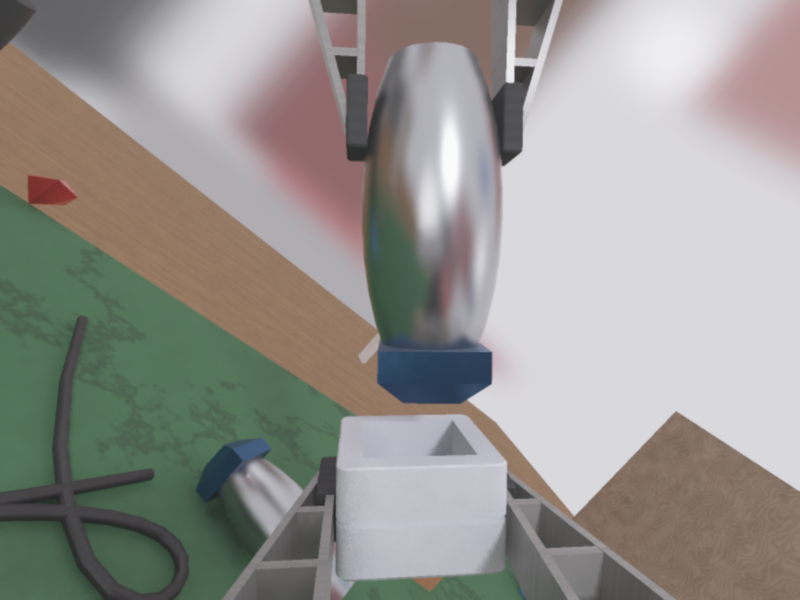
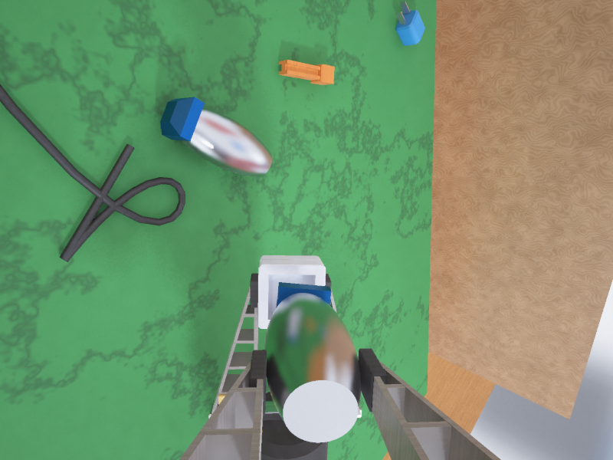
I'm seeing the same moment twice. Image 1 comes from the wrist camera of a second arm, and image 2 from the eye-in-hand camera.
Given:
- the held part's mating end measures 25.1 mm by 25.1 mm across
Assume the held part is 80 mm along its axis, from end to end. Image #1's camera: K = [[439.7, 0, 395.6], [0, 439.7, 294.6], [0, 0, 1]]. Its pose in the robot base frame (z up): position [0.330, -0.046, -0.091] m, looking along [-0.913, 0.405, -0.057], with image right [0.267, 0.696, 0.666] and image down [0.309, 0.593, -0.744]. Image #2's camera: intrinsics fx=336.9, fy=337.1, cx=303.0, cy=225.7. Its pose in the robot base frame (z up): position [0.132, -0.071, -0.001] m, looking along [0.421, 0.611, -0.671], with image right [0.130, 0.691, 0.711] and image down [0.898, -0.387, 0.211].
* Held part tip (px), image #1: (429, 396)
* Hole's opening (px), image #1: (413, 436)
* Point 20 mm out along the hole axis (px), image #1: (414, 355)
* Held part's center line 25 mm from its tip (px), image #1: (430, 294)
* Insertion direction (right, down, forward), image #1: [-0.01, 1.00, 0.02]
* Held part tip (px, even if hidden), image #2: (300, 303)
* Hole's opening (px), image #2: (291, 297)
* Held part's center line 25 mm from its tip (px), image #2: (304, 325)
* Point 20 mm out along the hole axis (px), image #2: (293, 311)
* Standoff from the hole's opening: 10.0 mm
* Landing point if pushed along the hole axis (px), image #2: (298, 297)
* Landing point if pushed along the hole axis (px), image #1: (429, 436)

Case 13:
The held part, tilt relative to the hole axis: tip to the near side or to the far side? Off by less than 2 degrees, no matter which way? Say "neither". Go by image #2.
neither

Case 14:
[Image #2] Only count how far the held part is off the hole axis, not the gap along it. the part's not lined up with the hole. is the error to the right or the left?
to the right

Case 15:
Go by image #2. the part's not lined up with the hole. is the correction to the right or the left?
to the left

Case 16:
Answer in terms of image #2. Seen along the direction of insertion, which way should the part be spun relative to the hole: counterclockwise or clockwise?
It should be spun counterclockwise.

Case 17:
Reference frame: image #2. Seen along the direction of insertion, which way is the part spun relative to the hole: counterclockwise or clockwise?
It's spun clockwise.

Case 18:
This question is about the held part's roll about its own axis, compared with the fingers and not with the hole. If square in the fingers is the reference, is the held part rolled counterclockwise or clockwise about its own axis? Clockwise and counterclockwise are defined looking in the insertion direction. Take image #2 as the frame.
Clockwise

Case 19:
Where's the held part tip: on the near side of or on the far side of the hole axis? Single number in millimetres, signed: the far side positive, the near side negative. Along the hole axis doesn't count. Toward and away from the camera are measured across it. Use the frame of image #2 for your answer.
0.8

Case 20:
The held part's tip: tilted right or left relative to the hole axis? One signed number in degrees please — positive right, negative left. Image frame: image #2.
1

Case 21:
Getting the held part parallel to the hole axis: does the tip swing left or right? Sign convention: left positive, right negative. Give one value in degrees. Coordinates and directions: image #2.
1

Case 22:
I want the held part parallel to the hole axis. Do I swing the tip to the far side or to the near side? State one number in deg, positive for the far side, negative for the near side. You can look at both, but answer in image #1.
-1
